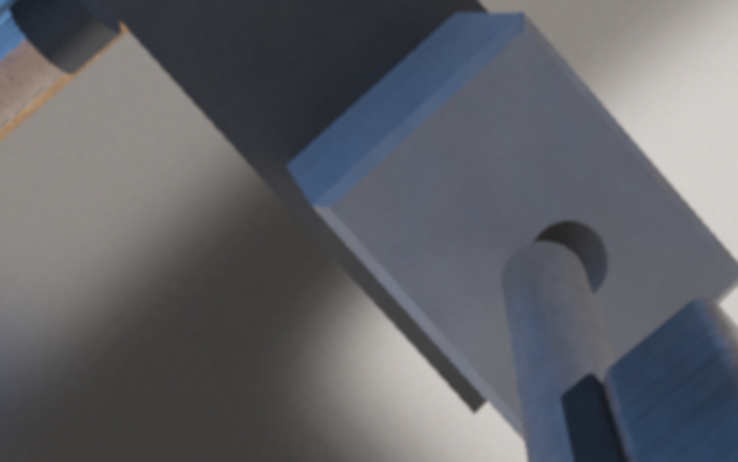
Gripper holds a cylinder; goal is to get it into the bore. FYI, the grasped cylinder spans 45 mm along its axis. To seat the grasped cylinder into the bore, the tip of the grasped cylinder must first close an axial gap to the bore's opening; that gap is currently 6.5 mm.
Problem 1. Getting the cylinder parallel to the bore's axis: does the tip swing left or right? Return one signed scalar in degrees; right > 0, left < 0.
-10.6

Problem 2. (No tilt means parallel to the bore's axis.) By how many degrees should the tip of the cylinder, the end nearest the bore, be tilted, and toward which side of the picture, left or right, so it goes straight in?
10.6° to the left

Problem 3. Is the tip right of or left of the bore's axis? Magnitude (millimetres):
4 mm left

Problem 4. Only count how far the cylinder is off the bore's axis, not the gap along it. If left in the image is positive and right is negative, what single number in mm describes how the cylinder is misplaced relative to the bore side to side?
+4 mm

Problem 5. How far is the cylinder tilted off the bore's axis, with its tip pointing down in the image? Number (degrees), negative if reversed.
-9.2

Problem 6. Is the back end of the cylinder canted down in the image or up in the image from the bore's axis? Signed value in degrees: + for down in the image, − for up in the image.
9.2

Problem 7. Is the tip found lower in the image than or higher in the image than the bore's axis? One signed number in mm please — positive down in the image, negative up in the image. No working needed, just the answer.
0
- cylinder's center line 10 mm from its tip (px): [555, 332]
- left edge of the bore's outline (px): [526, 264]
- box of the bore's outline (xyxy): [526, 220, 608, 305]
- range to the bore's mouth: 11.3 cm
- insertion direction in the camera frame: [-0.17, 0.02, 0.99]
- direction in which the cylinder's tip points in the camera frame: [0.02, -0.14, 0.99]
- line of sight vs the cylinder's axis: 21.6°
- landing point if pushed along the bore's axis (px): [522, 266]
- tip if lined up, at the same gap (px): [590, 278]
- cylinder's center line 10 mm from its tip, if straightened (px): [580, 310]
